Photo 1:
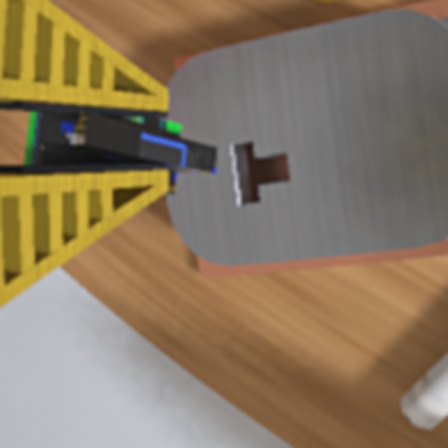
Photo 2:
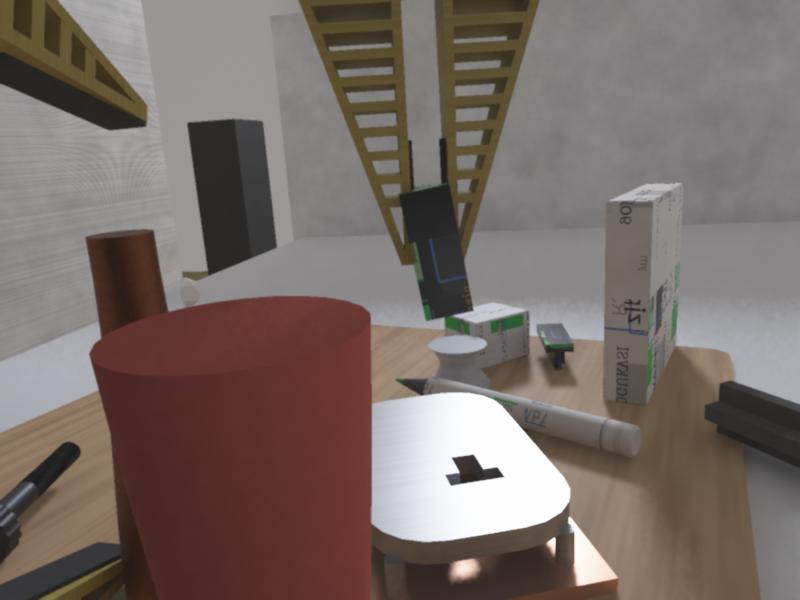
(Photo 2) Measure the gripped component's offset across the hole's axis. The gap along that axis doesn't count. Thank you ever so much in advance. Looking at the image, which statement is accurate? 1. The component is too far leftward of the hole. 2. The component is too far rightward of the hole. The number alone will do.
1

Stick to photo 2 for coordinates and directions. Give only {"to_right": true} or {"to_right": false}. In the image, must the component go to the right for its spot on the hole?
{"to_right": true}

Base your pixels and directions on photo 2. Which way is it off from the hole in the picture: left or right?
Left

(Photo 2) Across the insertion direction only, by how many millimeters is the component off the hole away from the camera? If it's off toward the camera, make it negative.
+10 mm

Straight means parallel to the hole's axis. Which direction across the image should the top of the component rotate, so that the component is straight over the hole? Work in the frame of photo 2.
Right

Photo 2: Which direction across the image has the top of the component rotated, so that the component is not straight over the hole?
Left

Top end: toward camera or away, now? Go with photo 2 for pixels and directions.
toward

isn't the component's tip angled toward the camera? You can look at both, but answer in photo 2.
no

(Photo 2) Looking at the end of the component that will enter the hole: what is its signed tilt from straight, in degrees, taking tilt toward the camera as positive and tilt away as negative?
-2°
